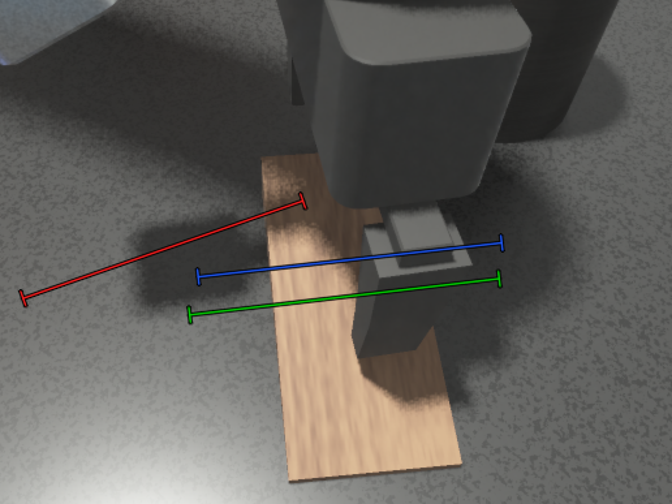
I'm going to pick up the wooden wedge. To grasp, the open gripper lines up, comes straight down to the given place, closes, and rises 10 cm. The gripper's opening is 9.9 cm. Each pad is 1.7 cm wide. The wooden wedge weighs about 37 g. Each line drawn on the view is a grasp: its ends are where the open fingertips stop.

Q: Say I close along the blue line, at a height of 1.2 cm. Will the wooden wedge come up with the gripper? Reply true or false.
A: true
